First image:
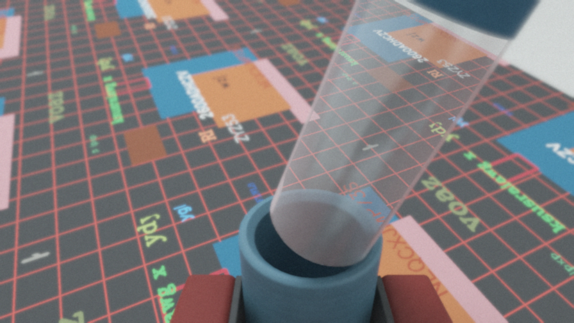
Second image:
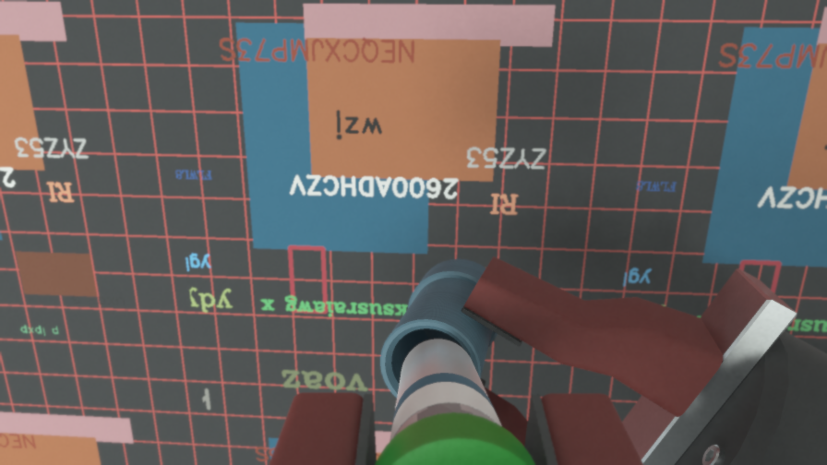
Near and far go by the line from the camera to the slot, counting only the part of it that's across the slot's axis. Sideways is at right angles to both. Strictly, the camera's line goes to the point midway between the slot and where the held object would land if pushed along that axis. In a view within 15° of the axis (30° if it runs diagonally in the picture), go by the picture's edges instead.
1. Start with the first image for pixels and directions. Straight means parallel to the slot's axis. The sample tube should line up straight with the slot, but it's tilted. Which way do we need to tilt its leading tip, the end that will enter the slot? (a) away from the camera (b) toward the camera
b

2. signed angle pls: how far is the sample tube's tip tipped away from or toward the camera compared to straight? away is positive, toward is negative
+3°

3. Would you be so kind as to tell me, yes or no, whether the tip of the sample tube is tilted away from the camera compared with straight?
Yes

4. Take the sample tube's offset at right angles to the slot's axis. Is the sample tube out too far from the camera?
No

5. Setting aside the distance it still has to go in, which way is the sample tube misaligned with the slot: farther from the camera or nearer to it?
Nearer

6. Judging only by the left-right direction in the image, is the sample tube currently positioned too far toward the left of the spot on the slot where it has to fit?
No

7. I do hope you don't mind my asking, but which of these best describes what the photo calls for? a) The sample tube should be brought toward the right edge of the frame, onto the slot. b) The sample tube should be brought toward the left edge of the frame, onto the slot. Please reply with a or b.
b

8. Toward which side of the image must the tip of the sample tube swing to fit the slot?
Right

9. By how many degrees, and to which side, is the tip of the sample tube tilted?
19° to the left
